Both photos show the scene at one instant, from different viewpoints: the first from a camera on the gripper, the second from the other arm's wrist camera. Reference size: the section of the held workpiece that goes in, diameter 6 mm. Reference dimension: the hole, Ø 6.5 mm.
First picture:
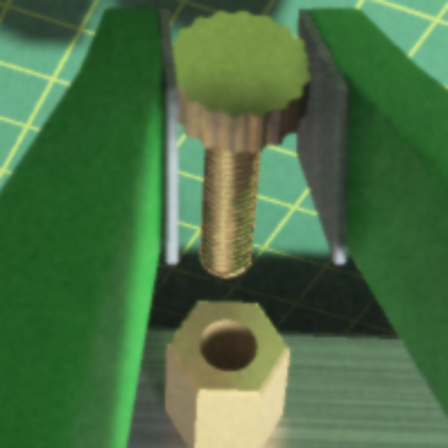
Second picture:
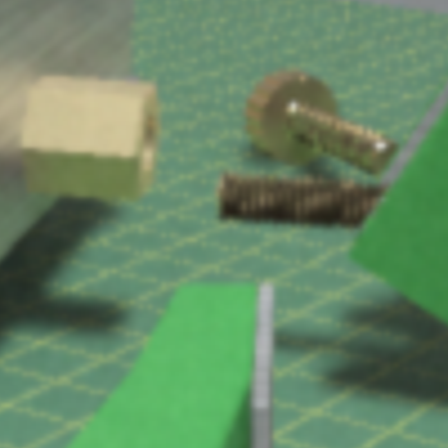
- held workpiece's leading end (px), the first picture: (225, 256)
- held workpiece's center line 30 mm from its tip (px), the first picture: (238, 70)

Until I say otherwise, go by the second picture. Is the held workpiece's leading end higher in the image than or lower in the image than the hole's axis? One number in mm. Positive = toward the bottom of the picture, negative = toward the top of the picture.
5.4

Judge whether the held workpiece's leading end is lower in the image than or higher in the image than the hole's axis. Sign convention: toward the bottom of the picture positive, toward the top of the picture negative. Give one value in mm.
5.4
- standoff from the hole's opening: 8.3 mm

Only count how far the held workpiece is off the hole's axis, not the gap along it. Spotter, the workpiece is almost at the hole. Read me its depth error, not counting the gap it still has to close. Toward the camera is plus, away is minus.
-2.1 mm

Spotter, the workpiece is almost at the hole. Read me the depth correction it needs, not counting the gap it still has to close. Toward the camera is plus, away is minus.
+2.1 mm

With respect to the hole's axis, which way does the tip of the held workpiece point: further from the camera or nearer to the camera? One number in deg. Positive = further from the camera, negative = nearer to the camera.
0

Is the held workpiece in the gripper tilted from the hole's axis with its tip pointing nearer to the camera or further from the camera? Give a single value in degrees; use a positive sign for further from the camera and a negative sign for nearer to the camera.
0
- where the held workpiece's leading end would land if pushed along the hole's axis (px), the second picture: (148, 190)
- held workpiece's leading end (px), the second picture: (221, 196)
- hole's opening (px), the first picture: (228, 345)
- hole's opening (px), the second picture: (149, 142)
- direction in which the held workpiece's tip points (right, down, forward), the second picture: [-0.99, -0.06, 0.14]
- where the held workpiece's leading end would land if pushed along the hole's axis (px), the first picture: (222, 301)
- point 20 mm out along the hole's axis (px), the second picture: (326, 156)

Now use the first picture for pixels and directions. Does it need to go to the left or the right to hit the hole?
right

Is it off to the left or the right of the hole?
left
